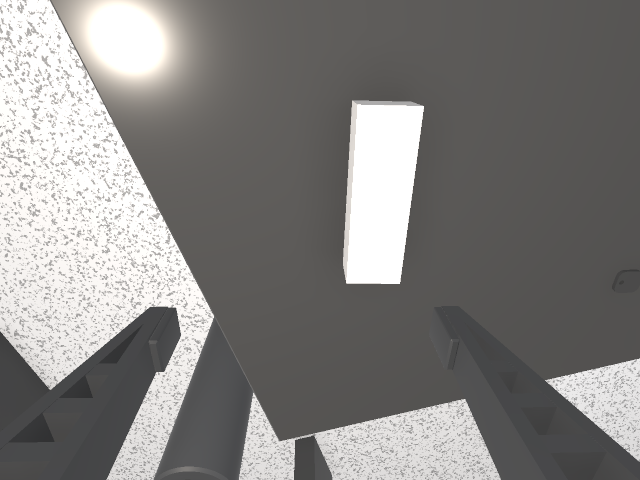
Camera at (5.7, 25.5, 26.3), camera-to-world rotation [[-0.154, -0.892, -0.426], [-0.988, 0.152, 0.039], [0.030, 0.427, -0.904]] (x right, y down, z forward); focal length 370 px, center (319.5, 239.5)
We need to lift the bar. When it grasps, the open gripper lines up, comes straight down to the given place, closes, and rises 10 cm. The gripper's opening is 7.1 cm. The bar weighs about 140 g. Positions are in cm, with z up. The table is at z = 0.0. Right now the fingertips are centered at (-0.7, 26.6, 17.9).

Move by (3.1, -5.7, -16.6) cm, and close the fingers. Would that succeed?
Yes.

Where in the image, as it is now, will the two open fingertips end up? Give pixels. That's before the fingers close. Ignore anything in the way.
(331, 108) and (440, 110)

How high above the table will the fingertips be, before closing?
1.2 cm

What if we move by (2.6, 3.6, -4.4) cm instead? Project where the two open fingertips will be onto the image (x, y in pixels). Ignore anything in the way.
(98, 201) and (295, 203)

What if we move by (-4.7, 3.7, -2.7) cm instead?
(146, 385) and (322, 383)

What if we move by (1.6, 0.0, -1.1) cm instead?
(173, 253) and (418, 254)

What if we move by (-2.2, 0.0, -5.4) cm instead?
(233, 283) and (395, 283)
